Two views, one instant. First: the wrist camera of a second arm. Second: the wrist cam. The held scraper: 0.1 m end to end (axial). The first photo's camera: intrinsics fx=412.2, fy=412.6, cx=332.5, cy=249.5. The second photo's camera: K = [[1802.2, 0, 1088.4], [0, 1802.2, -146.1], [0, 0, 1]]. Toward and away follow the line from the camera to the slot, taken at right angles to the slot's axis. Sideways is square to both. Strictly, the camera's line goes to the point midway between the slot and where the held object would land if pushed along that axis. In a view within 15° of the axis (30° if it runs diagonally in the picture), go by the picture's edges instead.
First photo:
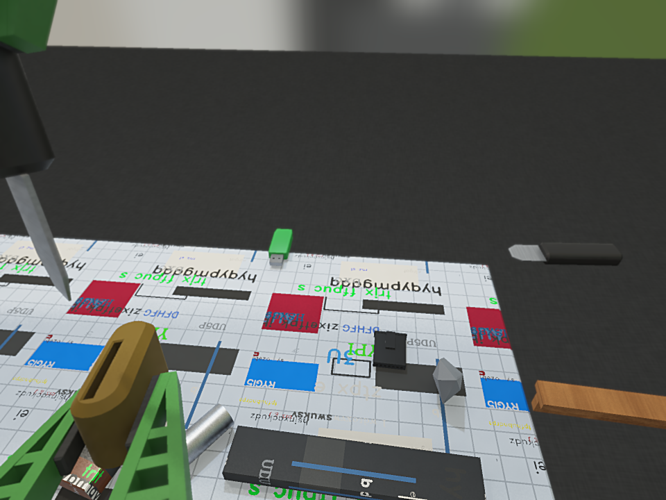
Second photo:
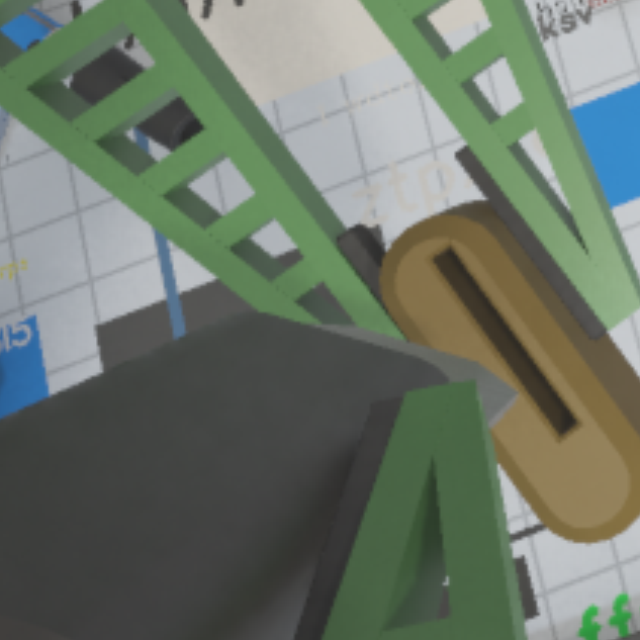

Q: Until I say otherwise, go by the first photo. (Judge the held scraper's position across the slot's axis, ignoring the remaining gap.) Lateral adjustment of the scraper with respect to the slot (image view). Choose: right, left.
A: Right
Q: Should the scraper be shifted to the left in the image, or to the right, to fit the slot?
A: It should be shifted to the right.
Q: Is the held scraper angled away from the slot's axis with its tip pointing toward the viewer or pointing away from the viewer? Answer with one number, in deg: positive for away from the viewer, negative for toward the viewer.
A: 0
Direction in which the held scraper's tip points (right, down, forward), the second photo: [-0.11, 0.09, 0.99]
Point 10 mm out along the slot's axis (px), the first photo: (92, 336)
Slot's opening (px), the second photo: (504, 341)
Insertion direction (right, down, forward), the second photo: [-0.10, 0.09, 0.99]
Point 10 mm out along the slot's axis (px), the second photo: (483, 358)
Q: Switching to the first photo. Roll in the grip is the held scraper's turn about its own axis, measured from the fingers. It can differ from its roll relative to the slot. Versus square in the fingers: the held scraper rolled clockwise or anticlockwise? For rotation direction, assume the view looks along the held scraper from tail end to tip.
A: Clockwise
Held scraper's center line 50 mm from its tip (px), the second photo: (233, 475)
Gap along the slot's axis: 26 mm
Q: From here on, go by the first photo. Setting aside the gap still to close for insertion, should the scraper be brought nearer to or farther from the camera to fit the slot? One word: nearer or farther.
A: farther
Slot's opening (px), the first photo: (104, 366)
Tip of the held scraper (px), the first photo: (63, 293)
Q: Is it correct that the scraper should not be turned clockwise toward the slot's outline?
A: No
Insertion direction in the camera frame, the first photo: [0.10, 0.91, 0.39]
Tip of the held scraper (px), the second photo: (417, 347)
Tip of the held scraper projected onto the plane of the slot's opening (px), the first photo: (97, 378)
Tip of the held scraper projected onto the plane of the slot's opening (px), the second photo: (478, 306)
